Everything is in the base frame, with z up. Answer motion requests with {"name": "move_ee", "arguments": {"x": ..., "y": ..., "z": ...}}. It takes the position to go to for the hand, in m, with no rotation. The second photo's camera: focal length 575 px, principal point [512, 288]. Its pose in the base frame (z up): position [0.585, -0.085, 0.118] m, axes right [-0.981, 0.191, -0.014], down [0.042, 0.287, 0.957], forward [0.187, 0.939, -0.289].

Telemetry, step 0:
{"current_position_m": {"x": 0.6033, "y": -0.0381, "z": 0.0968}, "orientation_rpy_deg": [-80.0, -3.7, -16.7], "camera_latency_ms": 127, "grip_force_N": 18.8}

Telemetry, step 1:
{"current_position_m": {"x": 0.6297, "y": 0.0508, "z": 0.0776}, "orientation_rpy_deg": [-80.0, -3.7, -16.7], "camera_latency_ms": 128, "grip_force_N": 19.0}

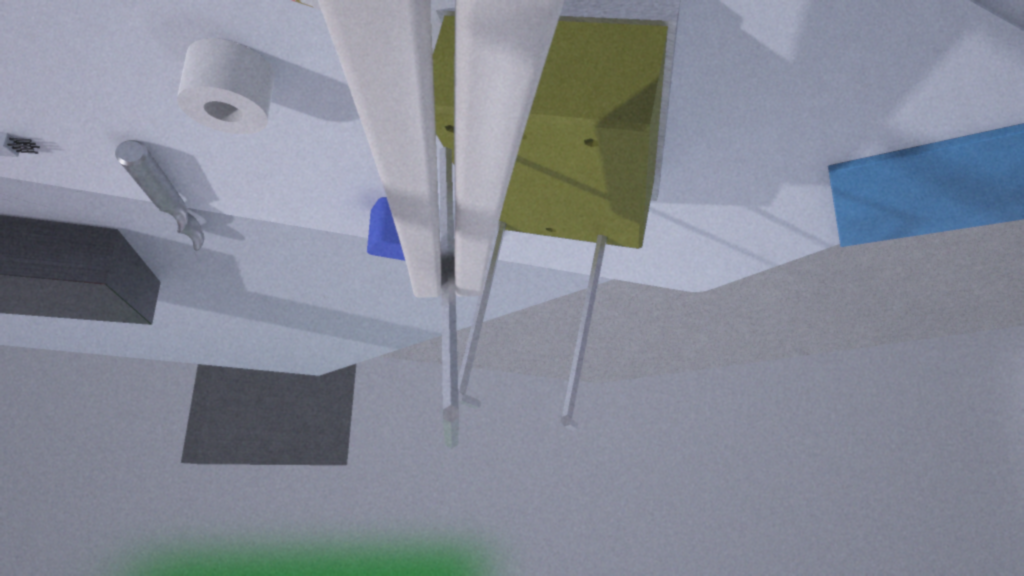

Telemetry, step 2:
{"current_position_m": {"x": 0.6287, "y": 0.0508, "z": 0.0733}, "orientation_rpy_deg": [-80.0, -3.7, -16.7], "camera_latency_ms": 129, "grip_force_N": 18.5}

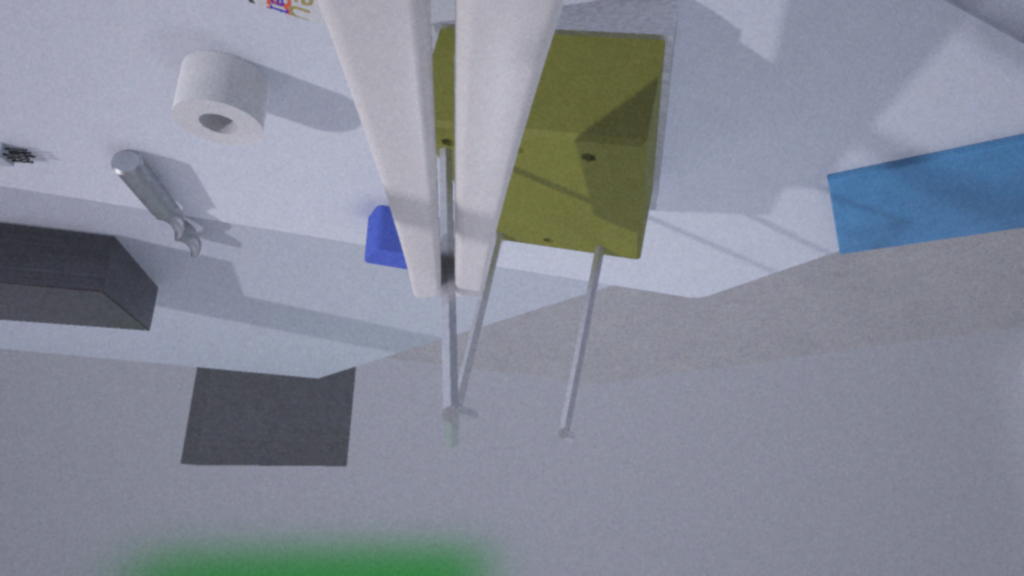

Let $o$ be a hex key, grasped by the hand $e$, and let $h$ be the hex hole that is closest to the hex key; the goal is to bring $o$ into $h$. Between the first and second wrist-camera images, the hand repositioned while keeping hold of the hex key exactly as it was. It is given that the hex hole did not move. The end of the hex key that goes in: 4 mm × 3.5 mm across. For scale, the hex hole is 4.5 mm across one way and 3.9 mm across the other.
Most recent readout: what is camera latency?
129 ms
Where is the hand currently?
{"x": 0.6287, "y": 0.0508, "z": 0.0733}
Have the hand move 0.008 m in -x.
{"name": "move_ee", "arguments": {"x": 0.6207, "y": 0.0508, "z": 0.0733}}
